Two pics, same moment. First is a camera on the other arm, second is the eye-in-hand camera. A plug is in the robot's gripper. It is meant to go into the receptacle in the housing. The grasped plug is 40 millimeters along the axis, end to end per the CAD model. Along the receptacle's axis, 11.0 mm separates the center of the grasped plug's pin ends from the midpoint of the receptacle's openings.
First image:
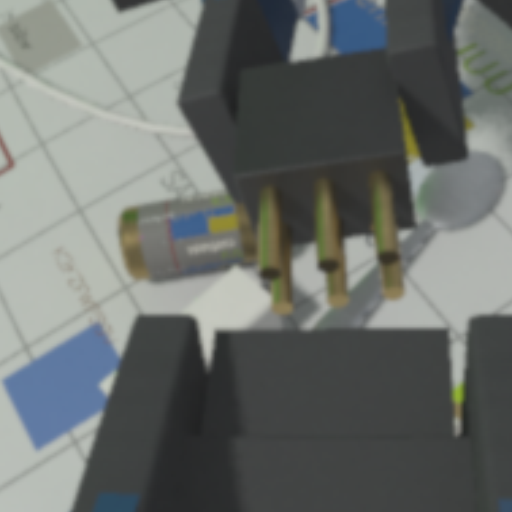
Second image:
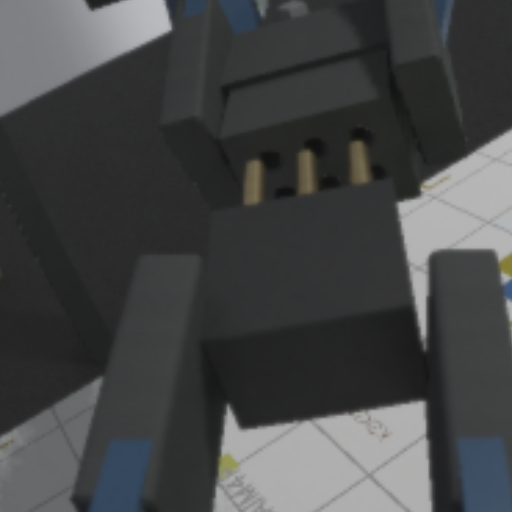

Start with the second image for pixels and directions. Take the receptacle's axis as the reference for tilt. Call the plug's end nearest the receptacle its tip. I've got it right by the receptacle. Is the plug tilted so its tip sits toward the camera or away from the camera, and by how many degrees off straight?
Tip away from the camera, 2°

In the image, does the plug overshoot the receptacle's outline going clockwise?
Yes.

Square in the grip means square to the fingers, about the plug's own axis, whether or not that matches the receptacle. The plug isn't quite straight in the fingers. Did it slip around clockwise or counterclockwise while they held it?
It slipped around counterclockwise, 8 degrees.

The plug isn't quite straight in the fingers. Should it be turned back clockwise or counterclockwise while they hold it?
It should be turned back clockwise, 8 degrees.

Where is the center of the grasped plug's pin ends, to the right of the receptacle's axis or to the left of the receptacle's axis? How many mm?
Left, 1.7 mm

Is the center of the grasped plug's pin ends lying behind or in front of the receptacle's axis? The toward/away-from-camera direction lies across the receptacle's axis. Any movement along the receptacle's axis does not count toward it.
In front

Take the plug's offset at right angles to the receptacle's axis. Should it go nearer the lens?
No

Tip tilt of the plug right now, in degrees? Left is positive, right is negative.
+4°

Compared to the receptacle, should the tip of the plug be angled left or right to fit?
Right.
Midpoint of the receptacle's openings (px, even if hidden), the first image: (335, 374)
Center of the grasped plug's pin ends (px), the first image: (333, 284)
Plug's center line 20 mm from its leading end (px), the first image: (327, 180)
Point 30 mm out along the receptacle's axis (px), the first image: (341, 210)
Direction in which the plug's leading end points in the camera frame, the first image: [0.08, 0.78, -0.62]
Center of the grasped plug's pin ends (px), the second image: (311, 180)
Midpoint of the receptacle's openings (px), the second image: (322, 168)
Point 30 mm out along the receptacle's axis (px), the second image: (316, 291)
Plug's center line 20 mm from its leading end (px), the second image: (315, 263)
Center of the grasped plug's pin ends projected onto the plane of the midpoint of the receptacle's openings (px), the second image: (313, 141)
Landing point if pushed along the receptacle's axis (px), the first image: (330, 350)
